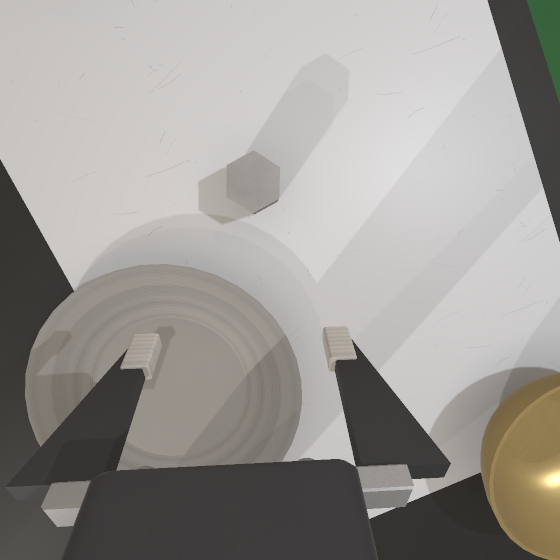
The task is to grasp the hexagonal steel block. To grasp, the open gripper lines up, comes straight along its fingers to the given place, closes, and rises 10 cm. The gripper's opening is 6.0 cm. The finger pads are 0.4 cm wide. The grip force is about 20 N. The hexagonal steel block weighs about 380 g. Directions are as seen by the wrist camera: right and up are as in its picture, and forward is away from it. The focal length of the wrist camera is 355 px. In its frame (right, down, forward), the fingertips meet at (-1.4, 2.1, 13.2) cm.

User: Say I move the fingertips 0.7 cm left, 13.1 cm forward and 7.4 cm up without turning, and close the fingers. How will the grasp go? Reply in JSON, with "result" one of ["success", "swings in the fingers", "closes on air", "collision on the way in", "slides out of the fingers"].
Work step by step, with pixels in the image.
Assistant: Open fingertips: (210, 209) and (292, 207)
Their height above the table: 2.3 cm
Way in: clear.
The fingers overlap it by 1.3 cm from their tips.
They meet a corner or a slope.
That's too steep for friction to hold.
Answer: {"result": "slides out of the fingers"}

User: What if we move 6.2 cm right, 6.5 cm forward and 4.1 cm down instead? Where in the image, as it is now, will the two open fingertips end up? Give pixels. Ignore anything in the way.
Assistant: (311, 395) and (419, 390)

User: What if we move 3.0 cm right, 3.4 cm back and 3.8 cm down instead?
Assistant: (227, 501) and (443, 489)

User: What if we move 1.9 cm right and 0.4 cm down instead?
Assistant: (212, 349) and (373, 342)

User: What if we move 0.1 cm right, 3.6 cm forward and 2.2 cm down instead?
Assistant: (188, 372) and (315, 367)

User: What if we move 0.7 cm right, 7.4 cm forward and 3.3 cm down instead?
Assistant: (215, 375) and (318, 371)

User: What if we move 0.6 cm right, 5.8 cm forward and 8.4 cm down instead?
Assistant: (208, 480) and (321, 474)

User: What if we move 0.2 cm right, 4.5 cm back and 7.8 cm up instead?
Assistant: (105, 47) and (351, 45)
